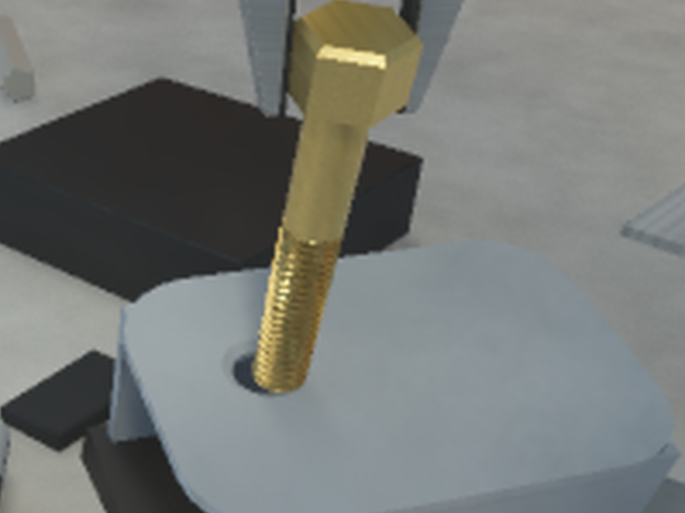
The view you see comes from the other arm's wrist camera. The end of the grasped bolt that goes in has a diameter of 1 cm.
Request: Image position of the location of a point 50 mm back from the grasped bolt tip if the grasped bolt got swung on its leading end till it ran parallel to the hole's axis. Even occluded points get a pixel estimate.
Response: (343, 127)

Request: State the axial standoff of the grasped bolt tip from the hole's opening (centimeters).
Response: 0.1 cm

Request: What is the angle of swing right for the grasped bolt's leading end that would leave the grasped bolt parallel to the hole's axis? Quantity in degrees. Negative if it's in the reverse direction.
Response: -1

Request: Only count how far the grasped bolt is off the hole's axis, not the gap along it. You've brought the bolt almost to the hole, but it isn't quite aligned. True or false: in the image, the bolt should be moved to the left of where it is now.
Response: True

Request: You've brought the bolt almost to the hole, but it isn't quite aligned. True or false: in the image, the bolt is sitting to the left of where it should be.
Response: False

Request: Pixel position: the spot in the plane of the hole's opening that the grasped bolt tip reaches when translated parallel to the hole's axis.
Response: (278, 379)

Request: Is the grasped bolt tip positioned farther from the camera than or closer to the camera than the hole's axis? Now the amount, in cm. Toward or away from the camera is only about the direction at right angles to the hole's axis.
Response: closer, 0.2 cm

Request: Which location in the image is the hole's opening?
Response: (262, 367)

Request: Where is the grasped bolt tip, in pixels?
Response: (279, 374)

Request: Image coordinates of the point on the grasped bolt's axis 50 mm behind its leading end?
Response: (335, 126)

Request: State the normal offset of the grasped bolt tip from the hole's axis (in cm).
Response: 0.4 cm
